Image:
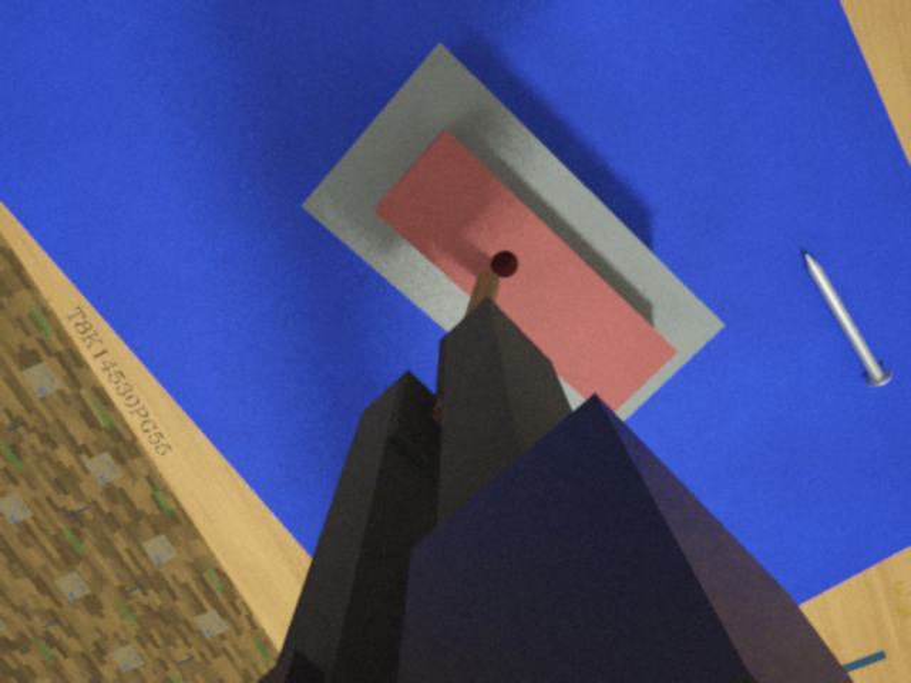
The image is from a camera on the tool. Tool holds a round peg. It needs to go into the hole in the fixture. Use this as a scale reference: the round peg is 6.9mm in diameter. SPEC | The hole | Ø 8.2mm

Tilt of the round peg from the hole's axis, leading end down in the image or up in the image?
up
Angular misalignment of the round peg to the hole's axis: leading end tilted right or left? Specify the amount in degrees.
right, 11°
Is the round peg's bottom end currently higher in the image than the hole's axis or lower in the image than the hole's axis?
lower
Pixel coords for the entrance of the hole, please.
(504, 264)
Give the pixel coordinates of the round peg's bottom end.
(487, 282)
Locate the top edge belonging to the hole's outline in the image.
(504, 250)
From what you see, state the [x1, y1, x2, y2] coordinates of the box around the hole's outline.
[490, 250, 518, 278]
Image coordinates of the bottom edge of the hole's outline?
(504, 278)
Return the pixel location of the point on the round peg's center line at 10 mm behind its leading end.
(483, 297)
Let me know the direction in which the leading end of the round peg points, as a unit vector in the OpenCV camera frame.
[0.15, -0.47, 0.87]
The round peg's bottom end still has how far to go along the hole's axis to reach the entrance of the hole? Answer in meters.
Unclear from nearly end-on: roughly 0.0030 to 0.0240 m. A side view would help.
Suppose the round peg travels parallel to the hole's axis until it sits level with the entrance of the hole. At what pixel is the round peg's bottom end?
(485, 276)
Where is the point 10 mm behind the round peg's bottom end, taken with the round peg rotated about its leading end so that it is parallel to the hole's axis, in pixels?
(491, 291)
